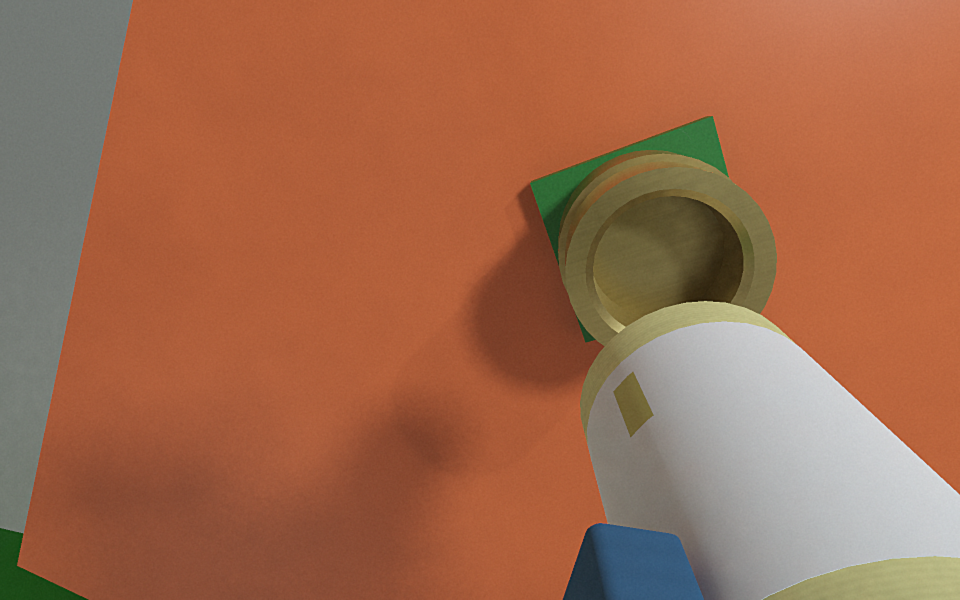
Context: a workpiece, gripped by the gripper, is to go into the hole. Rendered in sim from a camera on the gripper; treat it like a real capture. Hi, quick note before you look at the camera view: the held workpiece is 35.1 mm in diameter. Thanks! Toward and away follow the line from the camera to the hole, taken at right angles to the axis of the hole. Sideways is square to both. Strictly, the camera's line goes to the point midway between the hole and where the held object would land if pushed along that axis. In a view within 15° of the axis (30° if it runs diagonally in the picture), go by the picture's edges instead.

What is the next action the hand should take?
Tilt the workpiece's tail end 3 degrees to the left and 9 degrees toward the viewer, pivoting on its leading end. Shift the workpiece 9 mm to the right and 2 mm toward the viewer. Then guide it straight in.

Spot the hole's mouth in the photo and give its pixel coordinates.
(668, 271)

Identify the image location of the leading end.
(685, 394)

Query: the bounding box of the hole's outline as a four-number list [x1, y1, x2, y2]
[593, 197, 745, 339]

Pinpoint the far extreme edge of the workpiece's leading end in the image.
(722, 459)

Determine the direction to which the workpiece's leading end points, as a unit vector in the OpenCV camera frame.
[0.01, -0.39, 0.92]

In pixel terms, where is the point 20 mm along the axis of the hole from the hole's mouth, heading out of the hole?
(684, 293)

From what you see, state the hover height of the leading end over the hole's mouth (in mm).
57 mm

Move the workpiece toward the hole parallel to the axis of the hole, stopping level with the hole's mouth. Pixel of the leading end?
(640, 295)
